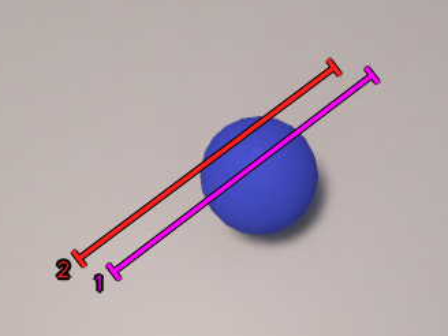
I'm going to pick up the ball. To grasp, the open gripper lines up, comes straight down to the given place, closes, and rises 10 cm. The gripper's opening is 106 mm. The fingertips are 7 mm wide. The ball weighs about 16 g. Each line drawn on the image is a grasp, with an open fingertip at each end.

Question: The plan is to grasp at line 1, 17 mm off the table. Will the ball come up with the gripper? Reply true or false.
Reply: true
